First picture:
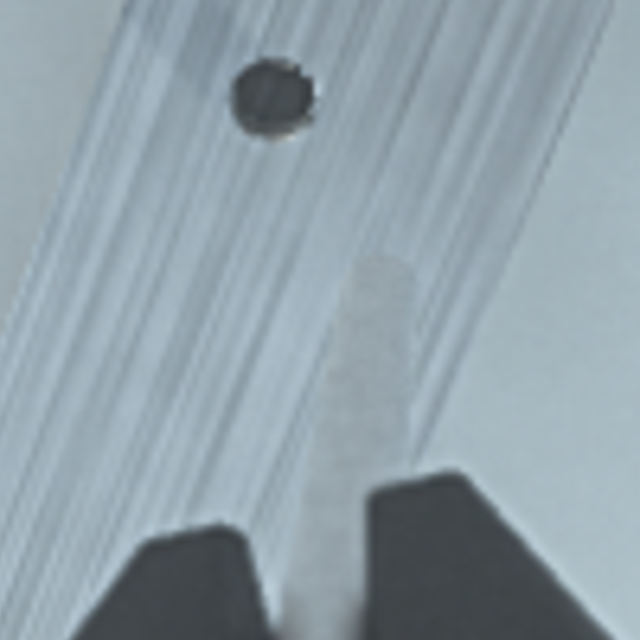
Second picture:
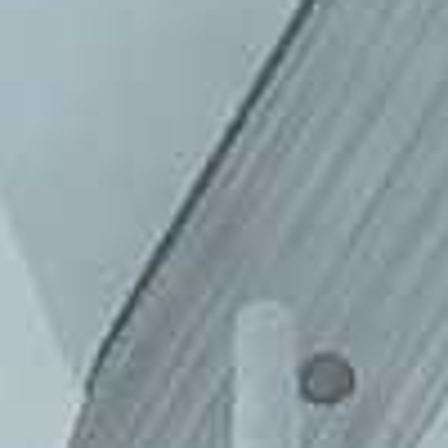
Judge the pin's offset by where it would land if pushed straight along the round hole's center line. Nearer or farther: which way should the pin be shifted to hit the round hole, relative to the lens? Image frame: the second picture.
Farther
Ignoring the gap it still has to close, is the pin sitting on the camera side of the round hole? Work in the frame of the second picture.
Yes
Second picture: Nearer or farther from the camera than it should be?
nearer
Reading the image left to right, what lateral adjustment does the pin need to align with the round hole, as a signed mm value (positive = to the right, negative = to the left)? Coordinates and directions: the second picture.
+5.6 mm
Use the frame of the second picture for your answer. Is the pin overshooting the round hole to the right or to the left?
left
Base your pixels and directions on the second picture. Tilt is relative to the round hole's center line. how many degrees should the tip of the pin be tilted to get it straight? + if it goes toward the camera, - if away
-4.5°
